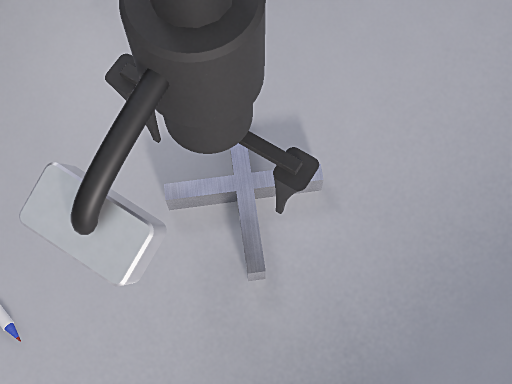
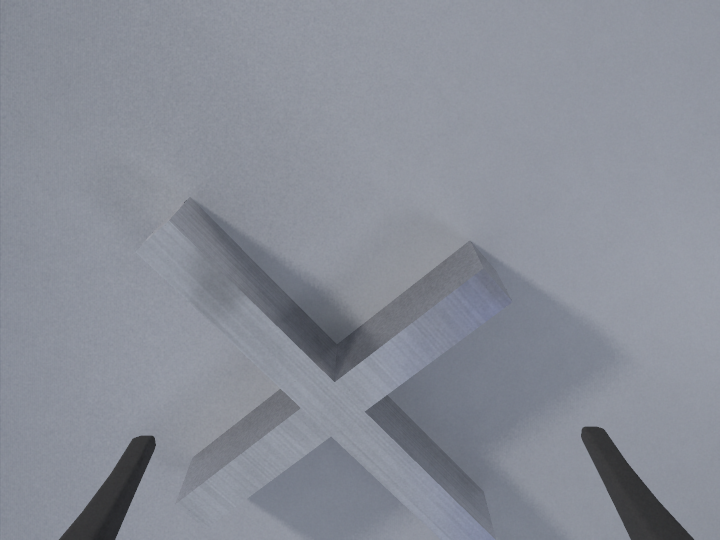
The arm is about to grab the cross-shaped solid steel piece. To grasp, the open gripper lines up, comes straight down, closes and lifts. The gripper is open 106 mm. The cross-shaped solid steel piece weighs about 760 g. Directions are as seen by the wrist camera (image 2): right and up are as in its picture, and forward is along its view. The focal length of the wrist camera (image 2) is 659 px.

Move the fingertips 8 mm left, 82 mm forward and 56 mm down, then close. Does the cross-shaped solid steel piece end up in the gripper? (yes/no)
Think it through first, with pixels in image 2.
Open fingertips: [201, 533] and [485, 527]
Their height above the table: 11 mm
Way in: clear.
The fingers overlap it by 14 mm from their tips.
They only catch its edge, so the first finger pushes it aside.
Answer: no
